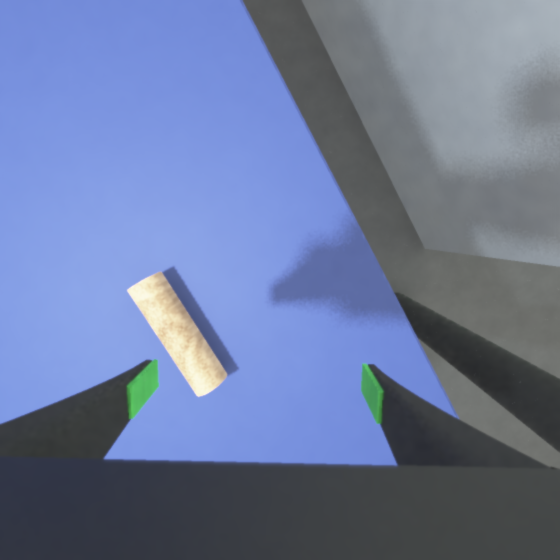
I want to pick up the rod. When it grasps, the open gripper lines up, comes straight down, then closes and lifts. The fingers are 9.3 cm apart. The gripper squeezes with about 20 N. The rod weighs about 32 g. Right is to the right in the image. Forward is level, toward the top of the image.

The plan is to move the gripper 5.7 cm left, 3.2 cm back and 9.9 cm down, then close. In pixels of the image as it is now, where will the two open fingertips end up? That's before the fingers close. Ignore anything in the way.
(134, 357) and (255, 359)

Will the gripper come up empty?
No
